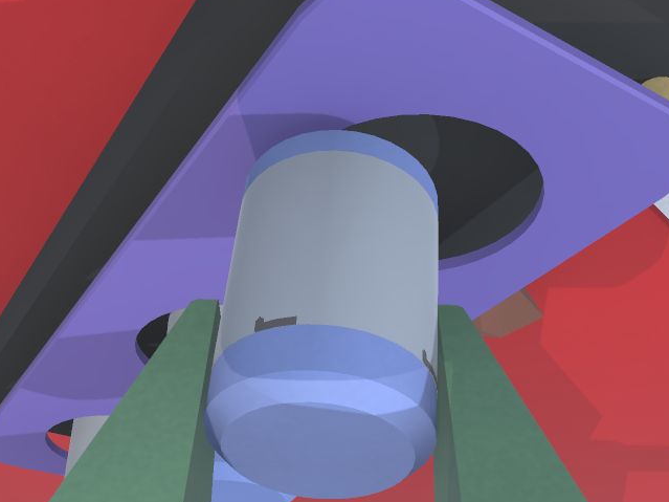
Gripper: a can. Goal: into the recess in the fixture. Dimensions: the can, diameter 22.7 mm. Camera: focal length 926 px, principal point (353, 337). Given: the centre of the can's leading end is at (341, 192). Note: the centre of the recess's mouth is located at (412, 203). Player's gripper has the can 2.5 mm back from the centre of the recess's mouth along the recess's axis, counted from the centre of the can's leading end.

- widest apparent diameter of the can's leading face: 157 px
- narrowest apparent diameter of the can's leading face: 113 px
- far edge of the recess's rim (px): (408, 272)
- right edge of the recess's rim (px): (542, 201)
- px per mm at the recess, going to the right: 8.0
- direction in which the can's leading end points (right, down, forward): [0.06, -0.80, 0.59]
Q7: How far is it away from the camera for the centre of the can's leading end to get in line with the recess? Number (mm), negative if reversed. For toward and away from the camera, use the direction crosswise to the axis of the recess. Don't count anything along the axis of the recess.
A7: +5.7
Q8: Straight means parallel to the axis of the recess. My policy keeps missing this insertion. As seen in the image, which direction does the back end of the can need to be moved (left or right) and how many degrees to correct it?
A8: Right, 3 degrees
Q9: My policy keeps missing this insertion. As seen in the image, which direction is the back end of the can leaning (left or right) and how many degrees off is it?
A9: Left, 3 degrees
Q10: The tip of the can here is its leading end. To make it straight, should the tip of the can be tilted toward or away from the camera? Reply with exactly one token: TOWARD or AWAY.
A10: TOWARD
